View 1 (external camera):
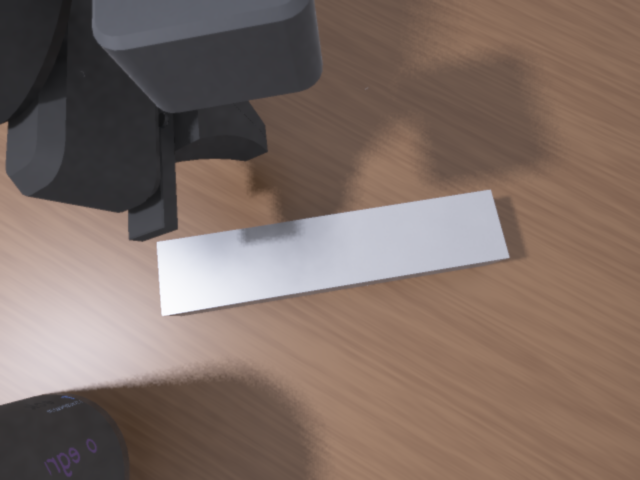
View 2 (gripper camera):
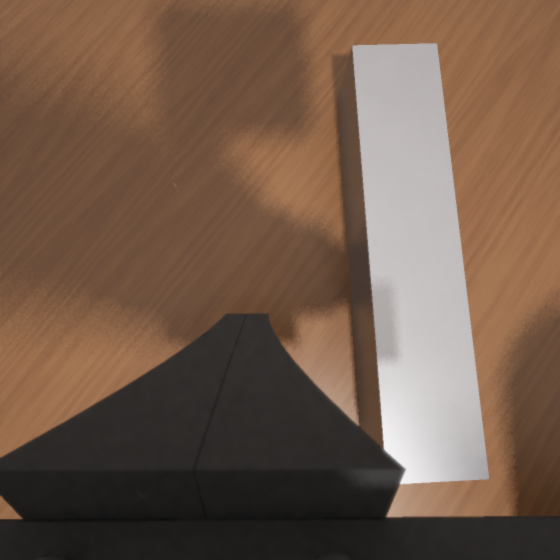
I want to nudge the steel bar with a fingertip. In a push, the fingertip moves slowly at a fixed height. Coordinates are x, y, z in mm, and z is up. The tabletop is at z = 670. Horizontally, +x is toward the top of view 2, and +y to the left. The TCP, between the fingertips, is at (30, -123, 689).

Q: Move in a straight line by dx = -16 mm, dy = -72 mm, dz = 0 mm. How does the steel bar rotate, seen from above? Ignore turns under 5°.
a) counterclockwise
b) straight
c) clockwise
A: a

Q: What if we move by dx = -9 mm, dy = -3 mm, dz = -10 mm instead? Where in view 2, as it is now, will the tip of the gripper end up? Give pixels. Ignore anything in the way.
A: (258, 350)
